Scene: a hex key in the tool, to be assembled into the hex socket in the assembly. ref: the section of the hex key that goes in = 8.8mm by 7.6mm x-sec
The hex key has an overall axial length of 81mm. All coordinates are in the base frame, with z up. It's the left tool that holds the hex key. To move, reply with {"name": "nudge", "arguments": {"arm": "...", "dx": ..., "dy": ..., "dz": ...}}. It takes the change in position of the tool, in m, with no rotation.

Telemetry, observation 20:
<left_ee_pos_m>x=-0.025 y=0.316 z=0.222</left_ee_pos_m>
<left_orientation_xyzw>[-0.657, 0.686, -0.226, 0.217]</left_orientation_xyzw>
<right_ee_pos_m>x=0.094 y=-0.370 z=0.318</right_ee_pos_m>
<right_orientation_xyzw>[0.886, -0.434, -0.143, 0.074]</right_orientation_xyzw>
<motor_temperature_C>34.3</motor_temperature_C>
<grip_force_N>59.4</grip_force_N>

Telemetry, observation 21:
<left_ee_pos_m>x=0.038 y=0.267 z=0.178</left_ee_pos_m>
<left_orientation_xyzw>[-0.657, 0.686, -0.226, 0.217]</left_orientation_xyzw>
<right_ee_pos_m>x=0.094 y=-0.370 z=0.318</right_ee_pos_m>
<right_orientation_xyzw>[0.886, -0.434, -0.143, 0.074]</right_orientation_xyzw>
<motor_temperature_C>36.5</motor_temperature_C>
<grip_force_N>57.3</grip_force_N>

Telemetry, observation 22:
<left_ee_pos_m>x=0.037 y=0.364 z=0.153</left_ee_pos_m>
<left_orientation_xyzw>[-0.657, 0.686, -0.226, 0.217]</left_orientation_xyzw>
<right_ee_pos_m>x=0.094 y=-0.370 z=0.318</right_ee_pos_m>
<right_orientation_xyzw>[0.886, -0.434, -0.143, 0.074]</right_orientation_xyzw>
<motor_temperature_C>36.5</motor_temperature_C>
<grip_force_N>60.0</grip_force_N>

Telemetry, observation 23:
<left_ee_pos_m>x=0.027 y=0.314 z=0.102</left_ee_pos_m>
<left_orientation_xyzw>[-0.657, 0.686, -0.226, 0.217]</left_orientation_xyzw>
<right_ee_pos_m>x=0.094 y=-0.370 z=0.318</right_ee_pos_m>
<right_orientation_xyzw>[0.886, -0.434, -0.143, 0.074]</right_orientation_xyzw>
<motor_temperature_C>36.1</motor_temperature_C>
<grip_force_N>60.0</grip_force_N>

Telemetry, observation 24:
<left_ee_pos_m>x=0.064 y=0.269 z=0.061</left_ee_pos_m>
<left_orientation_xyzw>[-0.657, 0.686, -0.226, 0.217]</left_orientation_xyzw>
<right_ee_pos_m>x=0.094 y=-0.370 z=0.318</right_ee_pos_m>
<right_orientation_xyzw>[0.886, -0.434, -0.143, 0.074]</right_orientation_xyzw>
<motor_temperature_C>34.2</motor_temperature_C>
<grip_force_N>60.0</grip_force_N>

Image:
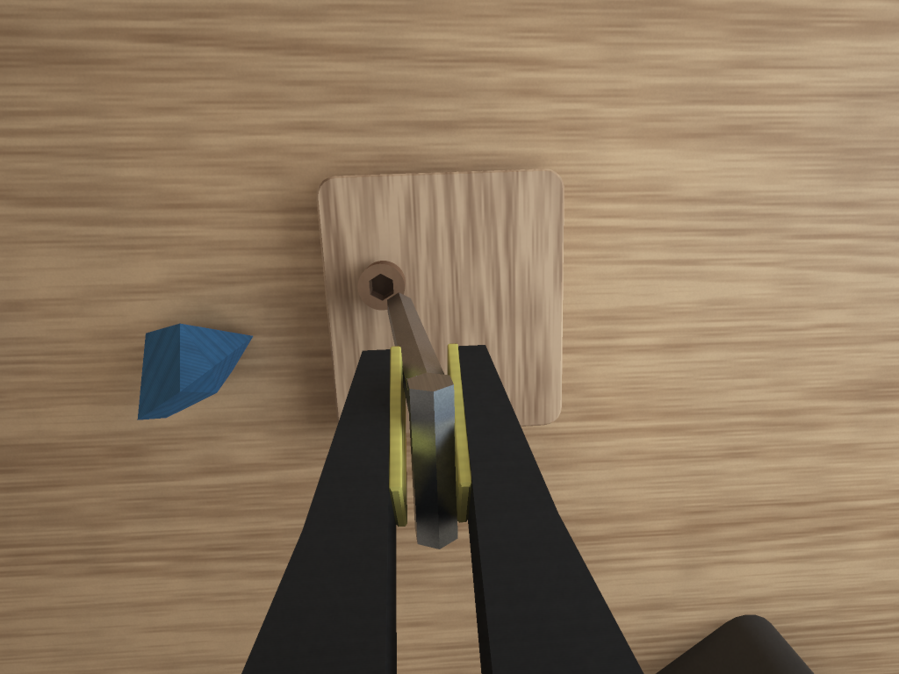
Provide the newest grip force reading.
60.0 N
